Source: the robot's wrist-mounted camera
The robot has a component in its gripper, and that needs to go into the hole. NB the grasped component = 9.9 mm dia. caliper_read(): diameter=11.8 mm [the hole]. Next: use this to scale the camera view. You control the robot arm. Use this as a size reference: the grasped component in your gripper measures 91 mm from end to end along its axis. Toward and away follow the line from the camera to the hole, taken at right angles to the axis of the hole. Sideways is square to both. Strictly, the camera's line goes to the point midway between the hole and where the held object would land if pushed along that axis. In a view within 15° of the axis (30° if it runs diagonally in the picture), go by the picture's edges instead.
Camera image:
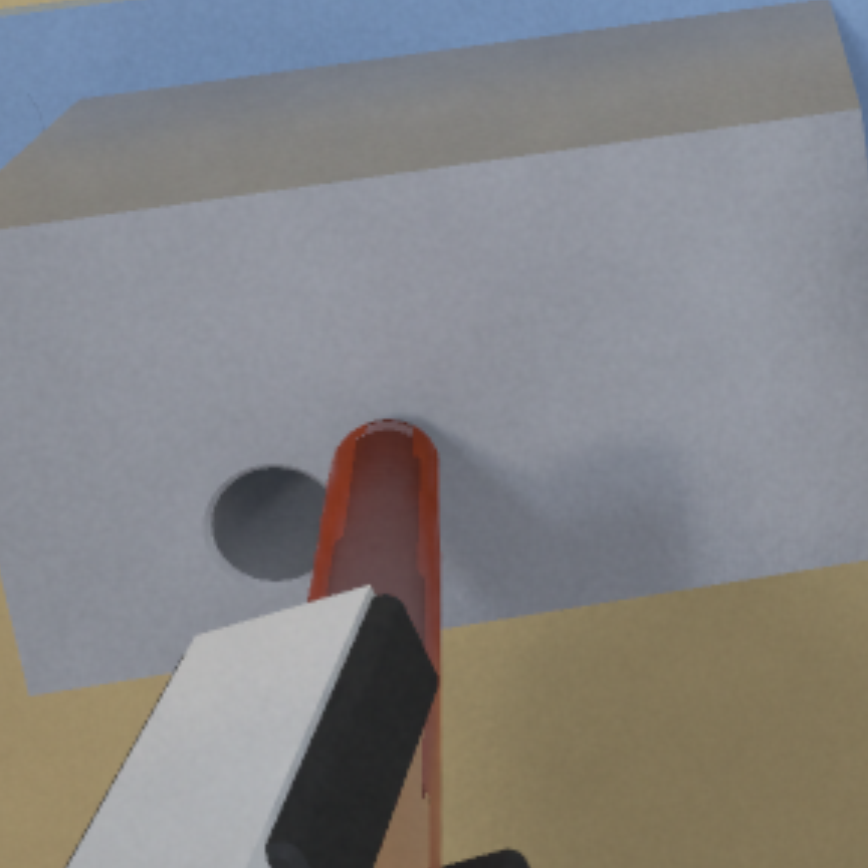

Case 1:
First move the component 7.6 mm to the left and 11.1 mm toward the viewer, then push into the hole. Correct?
Not yet. That move goes the wrong way. Swing the component's rear end 4° to the left and 9° away from the viewer, pivoting on its tip. Shift the component 7.6 mm to the left and 11.1 mm away from the viewer. Then slide it straight in.
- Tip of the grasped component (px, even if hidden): [385, 468]
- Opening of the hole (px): [274, 527]
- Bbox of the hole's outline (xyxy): [210, 470, 338, 584]
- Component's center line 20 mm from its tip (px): [379, 543]
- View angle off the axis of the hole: 29°
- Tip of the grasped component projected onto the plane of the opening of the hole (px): [391, 450]
